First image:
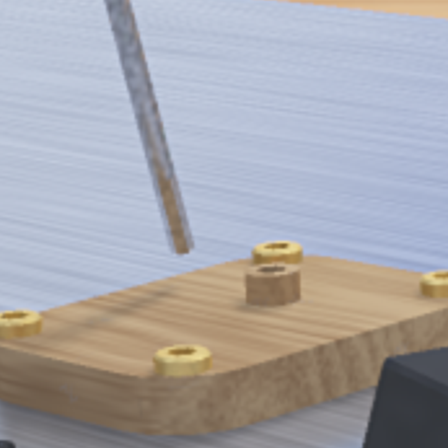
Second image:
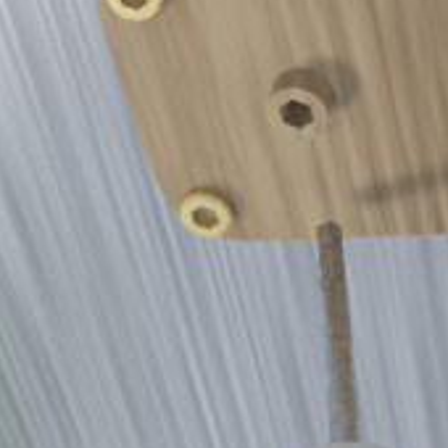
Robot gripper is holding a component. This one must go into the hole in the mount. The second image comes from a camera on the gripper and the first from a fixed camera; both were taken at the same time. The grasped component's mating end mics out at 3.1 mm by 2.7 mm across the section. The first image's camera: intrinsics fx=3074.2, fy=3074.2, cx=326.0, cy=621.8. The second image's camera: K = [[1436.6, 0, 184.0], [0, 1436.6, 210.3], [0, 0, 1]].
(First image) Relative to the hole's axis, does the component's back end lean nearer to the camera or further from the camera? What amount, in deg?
nearer, 8°
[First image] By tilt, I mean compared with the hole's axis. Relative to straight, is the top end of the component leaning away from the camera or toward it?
It leans 8 degrees toward the camera.
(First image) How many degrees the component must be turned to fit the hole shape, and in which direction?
12° counterclockwise
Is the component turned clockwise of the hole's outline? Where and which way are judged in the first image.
Yes.
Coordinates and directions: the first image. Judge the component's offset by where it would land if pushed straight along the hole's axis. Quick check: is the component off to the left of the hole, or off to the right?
It's off to the left.
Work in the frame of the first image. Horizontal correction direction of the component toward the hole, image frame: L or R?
R
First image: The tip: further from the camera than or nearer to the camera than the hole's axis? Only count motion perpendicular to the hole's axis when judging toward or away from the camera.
further
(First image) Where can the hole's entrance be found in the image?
(271, 269)
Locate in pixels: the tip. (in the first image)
(183, 251)
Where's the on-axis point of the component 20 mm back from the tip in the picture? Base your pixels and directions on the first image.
(143, 99)
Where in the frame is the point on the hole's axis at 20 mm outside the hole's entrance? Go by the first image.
(261, 104)
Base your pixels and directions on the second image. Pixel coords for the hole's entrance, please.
(296, 114)
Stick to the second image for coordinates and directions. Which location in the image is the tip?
(328, 230)
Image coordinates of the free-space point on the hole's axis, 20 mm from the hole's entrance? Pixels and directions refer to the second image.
(256, 237)
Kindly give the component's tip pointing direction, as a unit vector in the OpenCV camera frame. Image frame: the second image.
[0.03, -0.61, 0.79]
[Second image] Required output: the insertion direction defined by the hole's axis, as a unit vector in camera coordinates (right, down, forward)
[0.25, -0.63, 0.73]
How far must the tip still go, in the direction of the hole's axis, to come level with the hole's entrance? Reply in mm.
0.4 mm
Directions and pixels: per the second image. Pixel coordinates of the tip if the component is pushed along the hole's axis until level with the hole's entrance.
(329, 228)
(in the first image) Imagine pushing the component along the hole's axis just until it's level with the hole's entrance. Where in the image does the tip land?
(183, 254)
